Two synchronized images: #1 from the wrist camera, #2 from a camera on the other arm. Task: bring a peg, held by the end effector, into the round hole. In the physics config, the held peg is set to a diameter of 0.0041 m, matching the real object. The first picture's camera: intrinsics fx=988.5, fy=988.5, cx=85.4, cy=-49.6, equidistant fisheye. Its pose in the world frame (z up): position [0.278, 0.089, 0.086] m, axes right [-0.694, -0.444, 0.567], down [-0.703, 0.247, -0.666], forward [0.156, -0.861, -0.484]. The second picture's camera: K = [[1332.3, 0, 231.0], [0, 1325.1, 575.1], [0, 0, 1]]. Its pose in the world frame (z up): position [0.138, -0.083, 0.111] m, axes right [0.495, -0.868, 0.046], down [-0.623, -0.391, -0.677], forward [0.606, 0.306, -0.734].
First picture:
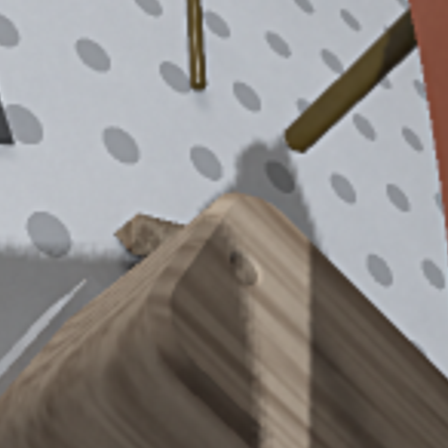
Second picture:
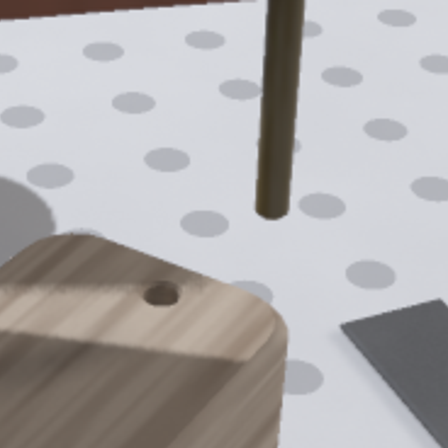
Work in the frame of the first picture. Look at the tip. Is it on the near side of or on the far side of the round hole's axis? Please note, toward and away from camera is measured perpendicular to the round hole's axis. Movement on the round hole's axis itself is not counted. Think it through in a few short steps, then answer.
The first picture: tip at (292, 143), round hole at (246, 268)
The second picture: tip at (271, 214), round hole at (161, 293)
Let g be the gap along the axis, d the offset away from the first picture's camera, and s the offset downward in the first picture
s ≈ -8.8 mm
In the first picture it looks 14.4 mm out along the axis: 0.82 g + 0.57 d + 0.02 s = 14.4
In the second picture it looks 9.3 mm out along the axis: 0.82 g - 0.39 d - 0.43 s = 9.3
Solving: g = 11.2 mm, d = 9.4 mm
So: Far side
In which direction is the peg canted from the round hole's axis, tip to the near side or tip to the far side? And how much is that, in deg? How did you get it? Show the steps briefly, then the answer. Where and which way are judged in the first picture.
If it were straight, the peg would be seen about 62° from end-on
It's seen about 60° from end-on
Its tail end leans 62 - 60 = 2° to the near side, so its tip points to the far side
So: Far side, 2°
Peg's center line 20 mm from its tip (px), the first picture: (396, 43)
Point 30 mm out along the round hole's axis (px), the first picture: (420, 129)
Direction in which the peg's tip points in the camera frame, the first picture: [-0.52, 0.69, 0.50]
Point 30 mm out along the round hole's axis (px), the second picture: (163, 60)
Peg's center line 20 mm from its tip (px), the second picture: (283, 46)
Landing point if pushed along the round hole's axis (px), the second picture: (265, 294)
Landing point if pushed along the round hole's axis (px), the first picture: (236, 191)
